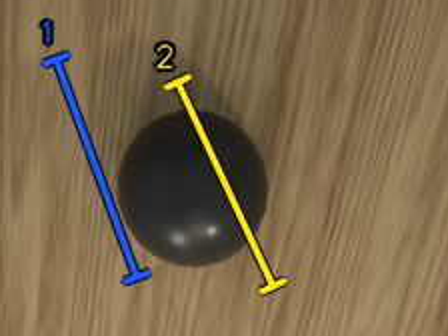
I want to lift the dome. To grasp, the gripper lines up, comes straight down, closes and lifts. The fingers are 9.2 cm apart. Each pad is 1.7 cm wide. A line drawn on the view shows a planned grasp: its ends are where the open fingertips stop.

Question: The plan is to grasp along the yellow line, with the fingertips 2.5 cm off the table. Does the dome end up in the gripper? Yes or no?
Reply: No
